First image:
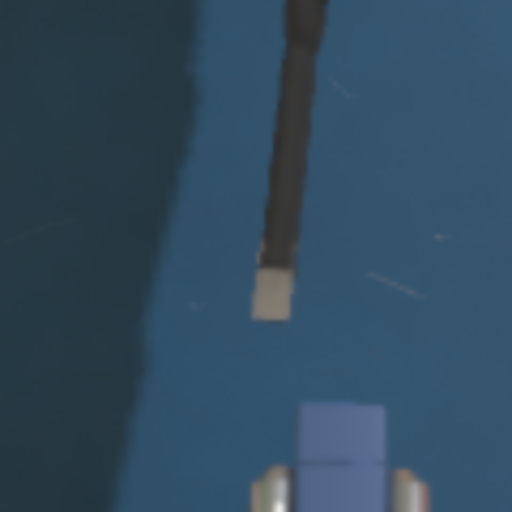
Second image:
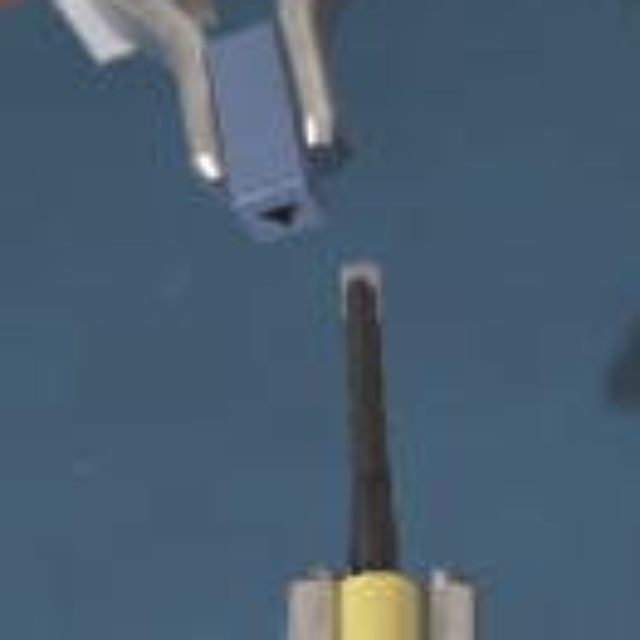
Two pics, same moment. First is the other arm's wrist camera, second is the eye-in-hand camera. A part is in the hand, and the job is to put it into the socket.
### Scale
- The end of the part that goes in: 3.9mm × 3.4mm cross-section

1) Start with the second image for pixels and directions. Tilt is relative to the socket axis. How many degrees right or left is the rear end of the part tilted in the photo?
7° left.
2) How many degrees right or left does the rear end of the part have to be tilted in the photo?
7° right.
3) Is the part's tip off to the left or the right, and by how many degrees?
The right, 7°
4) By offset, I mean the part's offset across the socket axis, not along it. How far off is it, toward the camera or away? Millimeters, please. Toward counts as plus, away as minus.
+3 mm
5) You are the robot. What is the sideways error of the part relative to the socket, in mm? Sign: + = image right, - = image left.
+7 mm
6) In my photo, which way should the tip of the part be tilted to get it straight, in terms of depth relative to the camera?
Toward the camera
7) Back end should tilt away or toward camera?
away
